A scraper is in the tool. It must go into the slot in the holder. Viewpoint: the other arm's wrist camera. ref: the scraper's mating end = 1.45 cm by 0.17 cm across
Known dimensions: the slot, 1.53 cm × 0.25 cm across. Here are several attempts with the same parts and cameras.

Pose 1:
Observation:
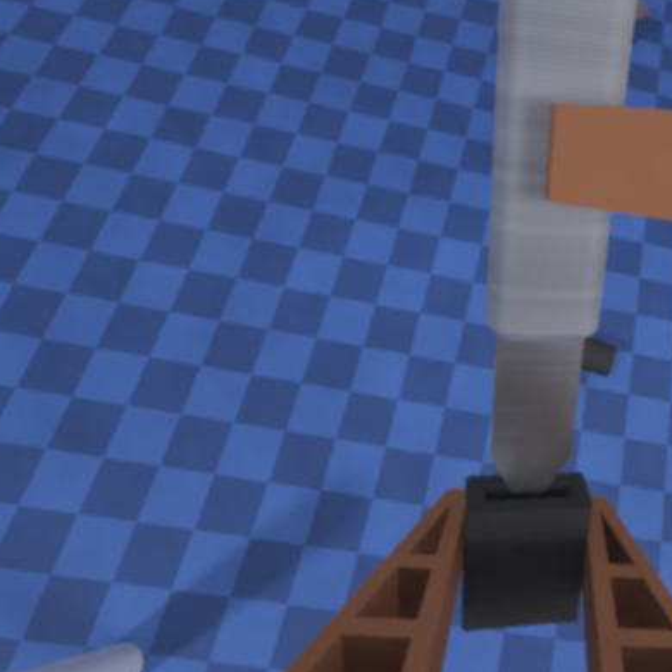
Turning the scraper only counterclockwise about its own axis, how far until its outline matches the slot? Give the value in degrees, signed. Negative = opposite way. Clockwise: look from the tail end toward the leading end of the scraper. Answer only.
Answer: 0.0

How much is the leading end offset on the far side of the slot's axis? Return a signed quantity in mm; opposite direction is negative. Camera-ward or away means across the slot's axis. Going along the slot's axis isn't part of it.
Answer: 0

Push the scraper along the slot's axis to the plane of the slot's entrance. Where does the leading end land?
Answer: (528, 491)

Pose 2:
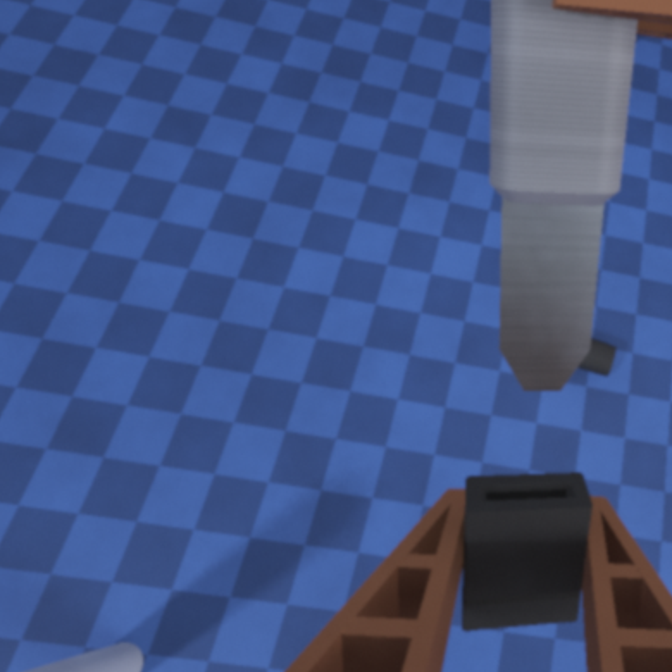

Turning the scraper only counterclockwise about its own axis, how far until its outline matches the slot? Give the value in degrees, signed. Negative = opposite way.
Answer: 2.7

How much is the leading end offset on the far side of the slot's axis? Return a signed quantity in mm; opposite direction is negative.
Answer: -3

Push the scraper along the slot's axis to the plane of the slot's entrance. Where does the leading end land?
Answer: (532, 502)

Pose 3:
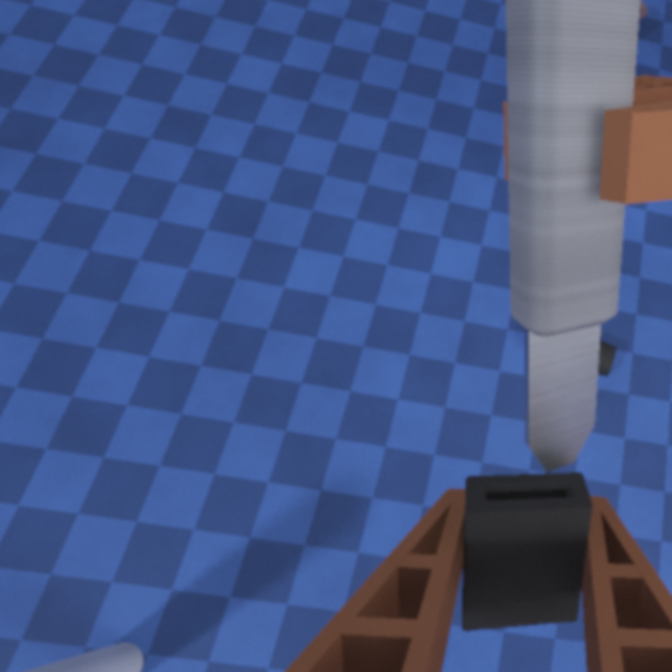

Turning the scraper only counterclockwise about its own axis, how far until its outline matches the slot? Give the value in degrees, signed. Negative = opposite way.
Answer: -20.4

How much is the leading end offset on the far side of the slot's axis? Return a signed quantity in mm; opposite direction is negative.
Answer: 8

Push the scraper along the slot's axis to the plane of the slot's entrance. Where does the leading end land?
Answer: (559, 468)

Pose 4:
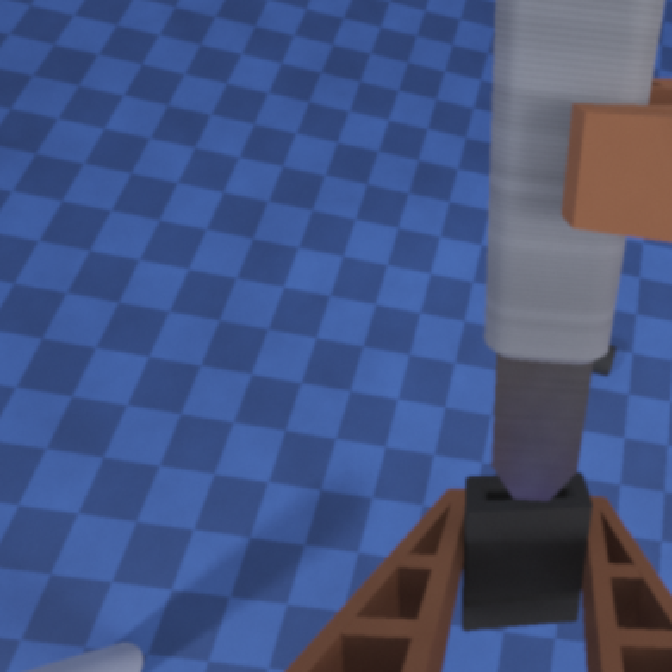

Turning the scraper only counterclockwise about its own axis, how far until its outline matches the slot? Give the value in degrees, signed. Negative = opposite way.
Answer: 8.9

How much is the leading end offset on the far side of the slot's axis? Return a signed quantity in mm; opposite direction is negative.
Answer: -4

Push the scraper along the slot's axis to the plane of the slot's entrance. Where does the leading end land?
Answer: (530, 507)

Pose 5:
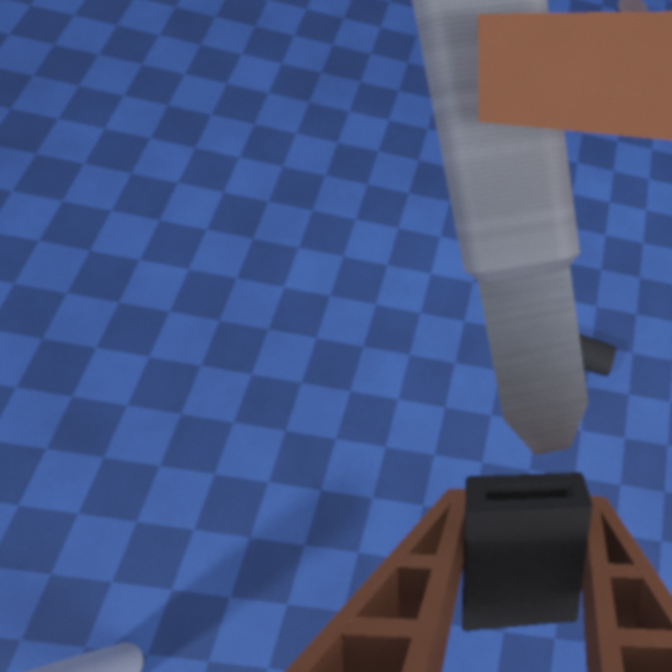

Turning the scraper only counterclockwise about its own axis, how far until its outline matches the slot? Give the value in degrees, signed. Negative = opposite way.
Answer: 0.4

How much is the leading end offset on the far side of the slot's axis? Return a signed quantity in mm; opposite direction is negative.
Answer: -3

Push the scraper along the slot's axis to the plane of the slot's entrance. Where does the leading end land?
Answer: (547, 504)

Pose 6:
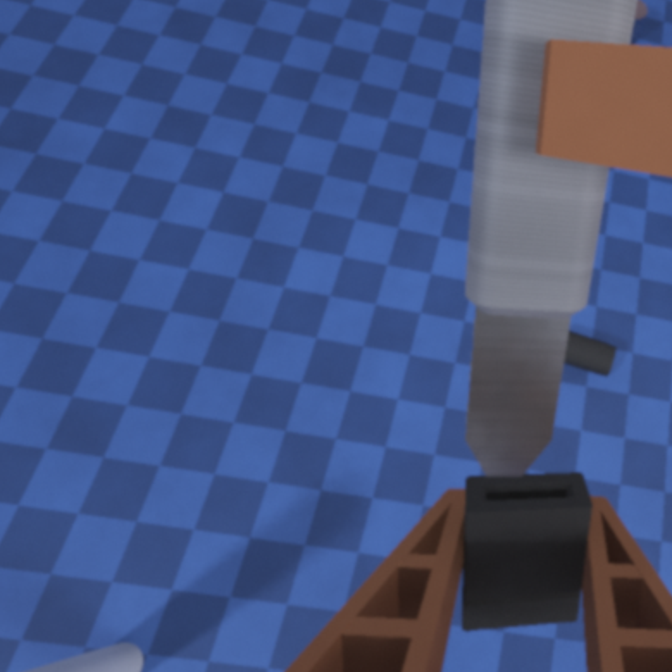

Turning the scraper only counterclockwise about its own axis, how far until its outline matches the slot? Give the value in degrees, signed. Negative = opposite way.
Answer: -0.9

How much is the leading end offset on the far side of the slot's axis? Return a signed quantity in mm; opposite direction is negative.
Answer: -4

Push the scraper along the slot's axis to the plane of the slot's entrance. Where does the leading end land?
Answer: (502, 505)

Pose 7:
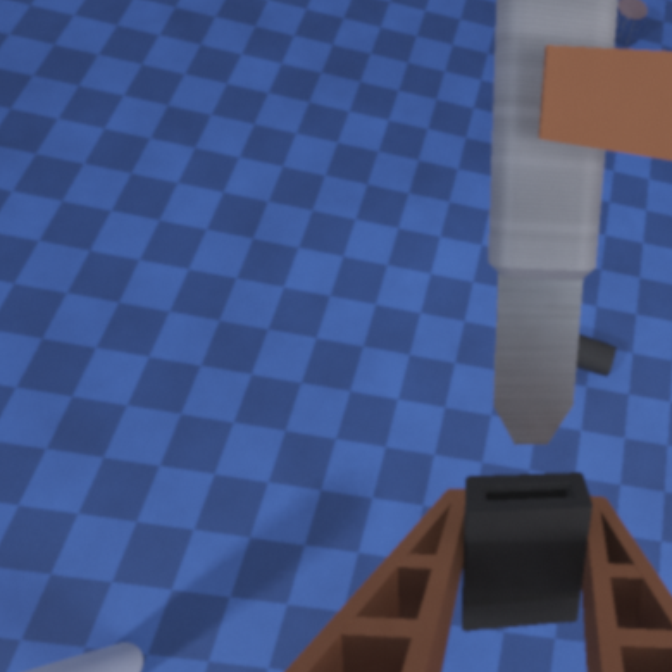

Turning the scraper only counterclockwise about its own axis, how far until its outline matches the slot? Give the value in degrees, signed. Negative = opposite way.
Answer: 0.7

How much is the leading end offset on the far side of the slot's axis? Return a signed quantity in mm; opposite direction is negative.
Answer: 3

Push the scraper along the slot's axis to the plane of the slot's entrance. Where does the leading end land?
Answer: (528, 480)

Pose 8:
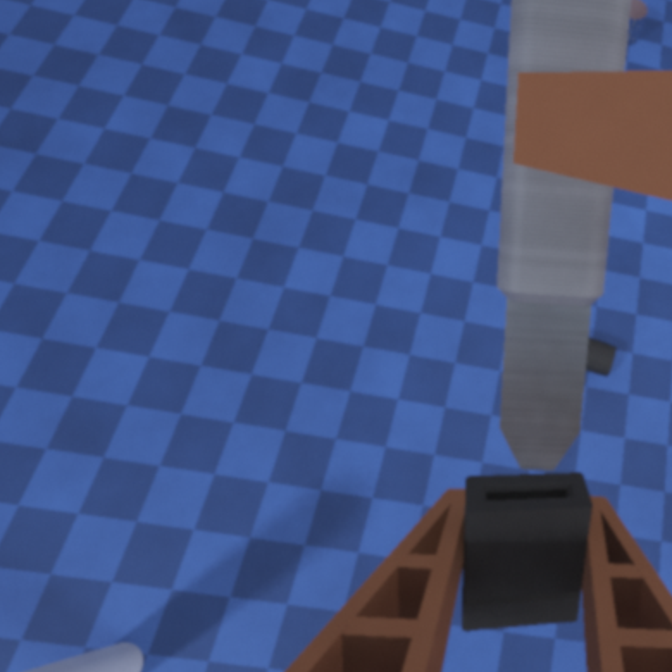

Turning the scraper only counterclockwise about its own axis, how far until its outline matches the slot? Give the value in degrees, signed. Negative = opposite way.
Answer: 7.4

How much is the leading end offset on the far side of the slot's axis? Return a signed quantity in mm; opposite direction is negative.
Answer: 1

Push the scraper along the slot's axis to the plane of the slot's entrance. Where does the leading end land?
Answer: (535, 488)
